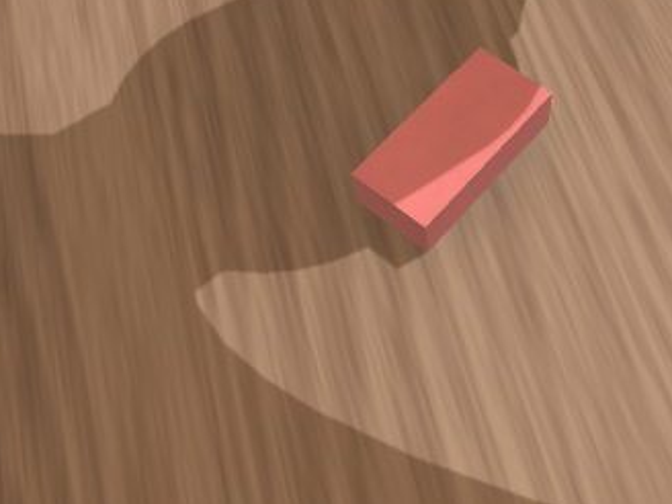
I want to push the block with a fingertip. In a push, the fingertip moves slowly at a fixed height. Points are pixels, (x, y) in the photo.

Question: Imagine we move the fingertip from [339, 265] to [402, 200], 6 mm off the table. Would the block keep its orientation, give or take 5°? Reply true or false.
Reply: true
